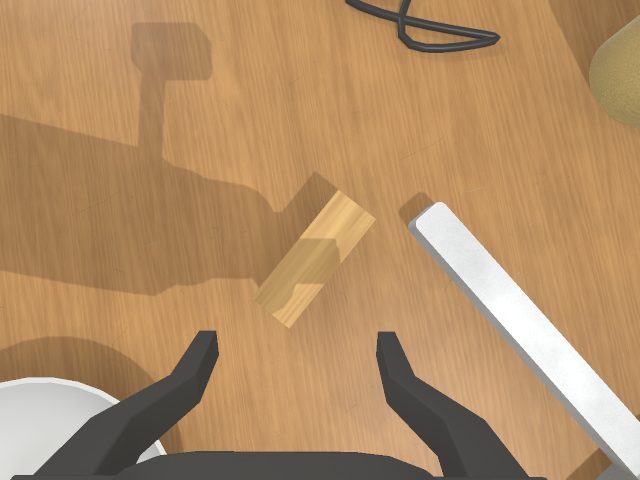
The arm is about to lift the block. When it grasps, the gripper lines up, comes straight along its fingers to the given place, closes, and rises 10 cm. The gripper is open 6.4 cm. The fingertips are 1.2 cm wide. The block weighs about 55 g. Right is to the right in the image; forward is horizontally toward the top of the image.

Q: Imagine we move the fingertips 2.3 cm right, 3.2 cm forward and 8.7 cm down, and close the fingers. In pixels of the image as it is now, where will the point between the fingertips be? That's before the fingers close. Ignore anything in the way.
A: [341, 264]

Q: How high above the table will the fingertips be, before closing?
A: 1.4 cm

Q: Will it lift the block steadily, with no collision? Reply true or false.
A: false

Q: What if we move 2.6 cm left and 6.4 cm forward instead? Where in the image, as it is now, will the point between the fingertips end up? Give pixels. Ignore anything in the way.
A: [236, 187]

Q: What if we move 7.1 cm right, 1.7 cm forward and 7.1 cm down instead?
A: [422, 289]

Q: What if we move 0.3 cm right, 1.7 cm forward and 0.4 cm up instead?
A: [305, 303]

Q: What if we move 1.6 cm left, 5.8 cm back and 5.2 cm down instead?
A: [273, 432]
